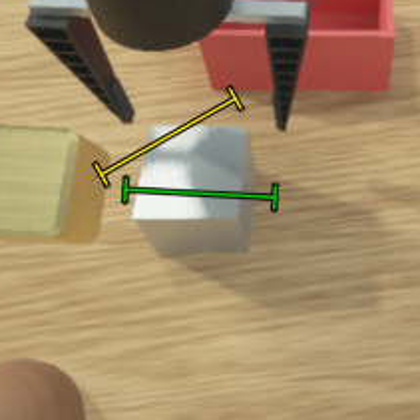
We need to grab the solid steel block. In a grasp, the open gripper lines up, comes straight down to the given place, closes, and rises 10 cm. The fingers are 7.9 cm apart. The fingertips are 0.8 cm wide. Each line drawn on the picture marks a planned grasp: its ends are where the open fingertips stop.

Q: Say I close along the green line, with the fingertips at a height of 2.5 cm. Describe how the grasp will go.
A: It's held firmly, and lifts cleanly.
